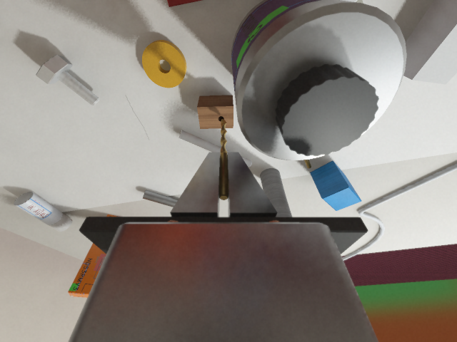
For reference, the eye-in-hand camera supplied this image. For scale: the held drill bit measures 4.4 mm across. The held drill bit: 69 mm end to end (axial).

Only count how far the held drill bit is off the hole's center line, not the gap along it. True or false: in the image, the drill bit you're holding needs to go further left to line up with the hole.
True

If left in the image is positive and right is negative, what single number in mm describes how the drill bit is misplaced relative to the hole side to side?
-2.1 mm

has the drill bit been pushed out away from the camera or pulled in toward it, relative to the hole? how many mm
pulled in toward the camera, 1.3 mm

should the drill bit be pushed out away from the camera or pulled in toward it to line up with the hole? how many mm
pushed out away from the camera, 1.3 mm
